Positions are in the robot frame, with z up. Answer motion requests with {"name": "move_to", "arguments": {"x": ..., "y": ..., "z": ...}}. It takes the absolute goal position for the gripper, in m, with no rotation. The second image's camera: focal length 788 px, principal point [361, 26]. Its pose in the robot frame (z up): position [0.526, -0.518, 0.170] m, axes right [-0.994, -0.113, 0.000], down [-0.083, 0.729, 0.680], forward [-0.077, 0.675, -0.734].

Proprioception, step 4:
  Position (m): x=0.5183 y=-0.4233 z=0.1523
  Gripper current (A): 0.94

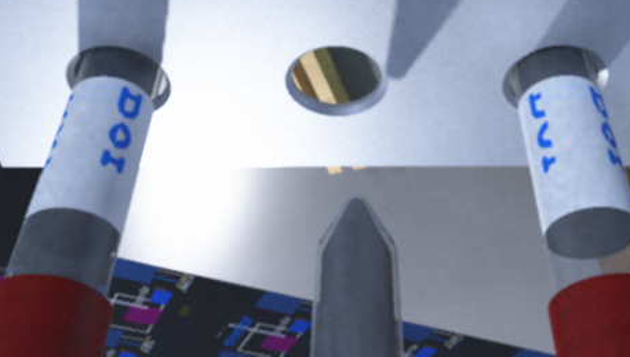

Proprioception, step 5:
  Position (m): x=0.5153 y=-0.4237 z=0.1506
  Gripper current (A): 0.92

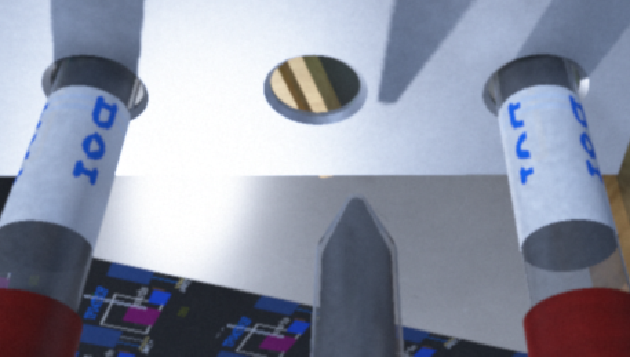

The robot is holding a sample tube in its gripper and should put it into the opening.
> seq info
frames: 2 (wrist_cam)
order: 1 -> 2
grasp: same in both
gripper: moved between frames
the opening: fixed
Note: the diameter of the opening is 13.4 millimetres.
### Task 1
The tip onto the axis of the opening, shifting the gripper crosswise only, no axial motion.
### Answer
{"name": "move_to", "arguments": {"x": 0.5232, "y": -0.4400, "z": 0.1506}}
